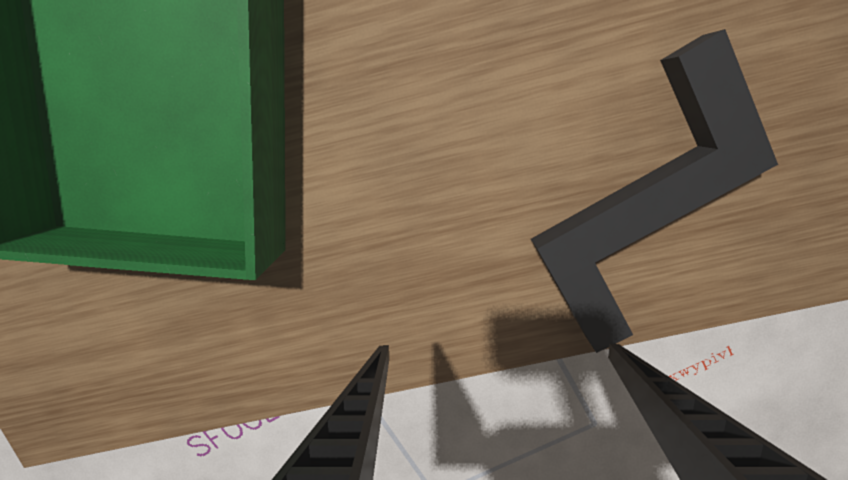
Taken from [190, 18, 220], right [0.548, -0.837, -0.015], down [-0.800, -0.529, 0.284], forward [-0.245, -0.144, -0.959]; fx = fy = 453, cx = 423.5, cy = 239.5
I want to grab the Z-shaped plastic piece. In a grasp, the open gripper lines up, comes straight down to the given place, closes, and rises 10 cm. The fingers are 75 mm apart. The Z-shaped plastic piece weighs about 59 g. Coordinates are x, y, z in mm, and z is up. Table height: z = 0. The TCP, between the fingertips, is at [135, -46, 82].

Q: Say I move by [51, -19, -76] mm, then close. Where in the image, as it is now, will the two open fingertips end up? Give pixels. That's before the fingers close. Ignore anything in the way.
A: [491, 212] and [648, 210]

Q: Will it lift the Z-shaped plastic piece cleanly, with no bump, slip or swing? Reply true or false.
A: false
